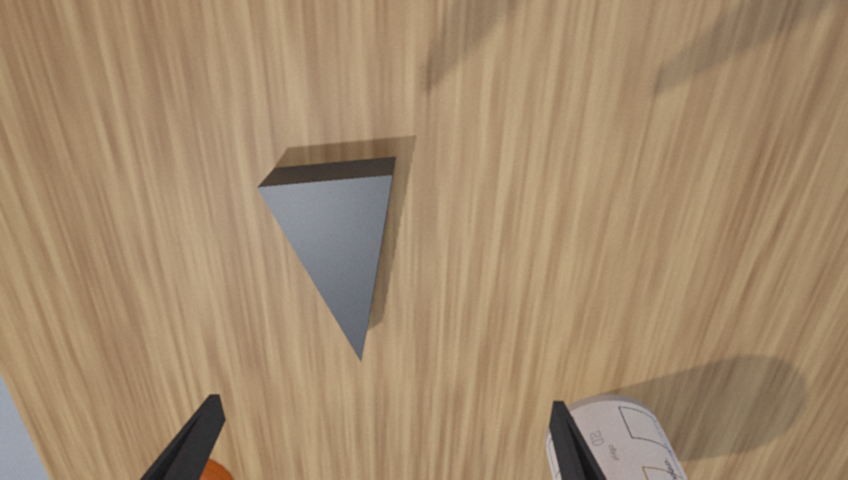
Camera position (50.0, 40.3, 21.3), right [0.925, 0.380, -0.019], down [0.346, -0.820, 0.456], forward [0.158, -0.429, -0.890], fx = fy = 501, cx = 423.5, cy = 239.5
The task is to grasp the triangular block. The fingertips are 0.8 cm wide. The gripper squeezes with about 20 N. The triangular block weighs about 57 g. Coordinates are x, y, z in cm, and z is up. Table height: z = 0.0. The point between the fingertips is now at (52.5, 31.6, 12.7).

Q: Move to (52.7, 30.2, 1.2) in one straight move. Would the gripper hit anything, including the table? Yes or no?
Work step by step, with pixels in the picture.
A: Path of the gripper's tip: (386, 410) to (401, 240)
Height above the table: 12.7 cm to 1.2 cm
After 10.4 cm, a finger hits the triangular block at (311, 257).
Answer: Yes
